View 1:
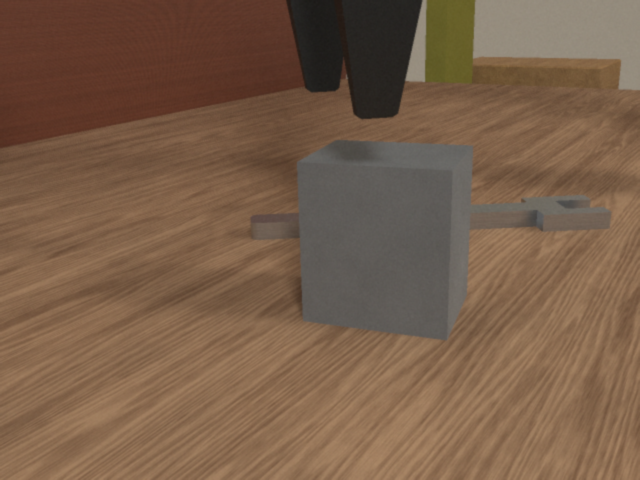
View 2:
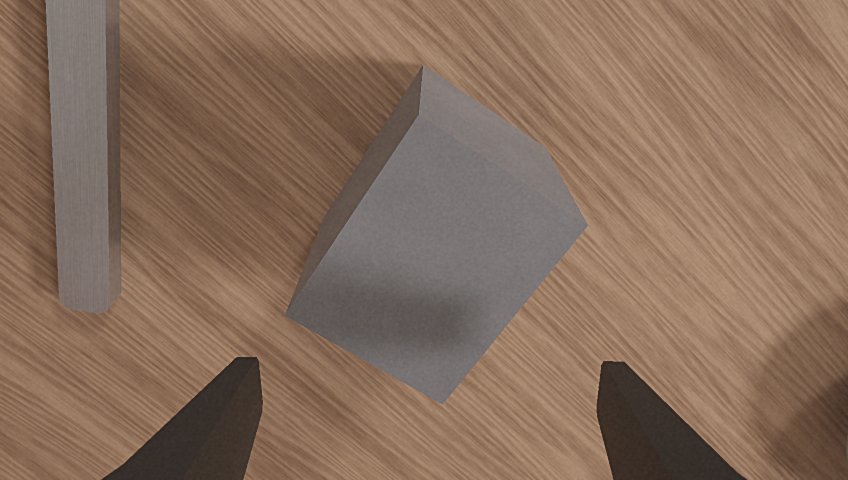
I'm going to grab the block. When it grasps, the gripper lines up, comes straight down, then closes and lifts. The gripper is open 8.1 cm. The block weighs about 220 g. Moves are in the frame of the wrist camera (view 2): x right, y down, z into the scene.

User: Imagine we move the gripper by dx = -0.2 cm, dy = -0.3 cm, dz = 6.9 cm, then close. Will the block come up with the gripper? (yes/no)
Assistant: no
